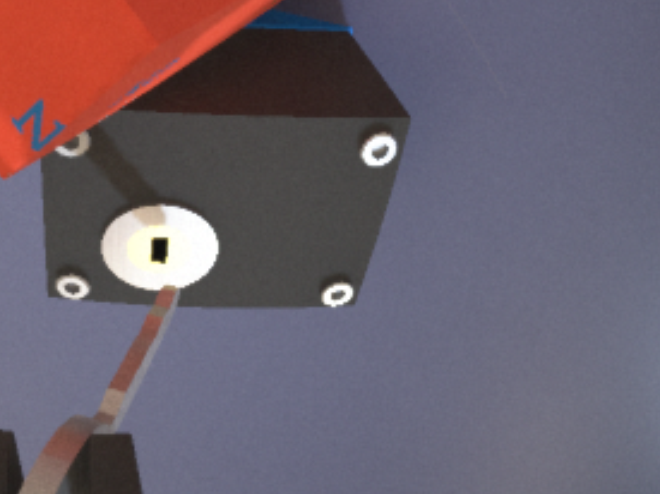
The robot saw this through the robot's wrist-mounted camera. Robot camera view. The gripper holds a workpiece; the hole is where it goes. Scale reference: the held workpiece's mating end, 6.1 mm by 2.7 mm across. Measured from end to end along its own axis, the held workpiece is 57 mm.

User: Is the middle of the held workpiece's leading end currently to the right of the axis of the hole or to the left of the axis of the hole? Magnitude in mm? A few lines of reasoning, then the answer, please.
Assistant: Tip at [172, 289], hole at [159, 250]
Gap along the axis ≈ 9.8 mm
Pushed straight in, it lands at [173, 252]
Its miss has a component of 13.8 px to the right
Scale that way ≈ 5.38 px/mm
Offset = 13.8 / 5.38 = 2.6 mm
Final answer: right, 2.6 mm

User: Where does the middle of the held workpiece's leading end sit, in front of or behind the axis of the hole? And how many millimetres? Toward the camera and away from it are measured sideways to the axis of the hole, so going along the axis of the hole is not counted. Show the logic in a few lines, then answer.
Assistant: Tip at [172, 289], hole at [159, 250]
Gap along the axis ≈ 9.8 mm
Pushed straight in, it lands at [173, 252]
Its miss has a component of 2.1 px away from the viewer
Scale that way ≈ 3.9 px/mm
Offset = 2.1 / 3.9 = 0.5 mm
Final answer: behind, 0.5 mm

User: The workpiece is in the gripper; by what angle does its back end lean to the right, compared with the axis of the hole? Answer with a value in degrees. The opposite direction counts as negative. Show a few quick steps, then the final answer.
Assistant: Tip at [172, 289]
30 mm back along its center line: [106, 420]
If it were straight, that would be at [168, 433]
The difference has a component of 63.1 px to the left
At about 7.28 px/mm, that's 63.1 / 7.28 = 8.7 mm
Its back end leans asin(8.7 / 30) = 17° that way, so its tip points to the right
Final answer: -17

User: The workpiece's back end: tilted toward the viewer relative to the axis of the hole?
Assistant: yes
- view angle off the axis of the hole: 42°
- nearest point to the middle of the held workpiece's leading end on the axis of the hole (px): [157, 286]
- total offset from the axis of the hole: 2.6 mm
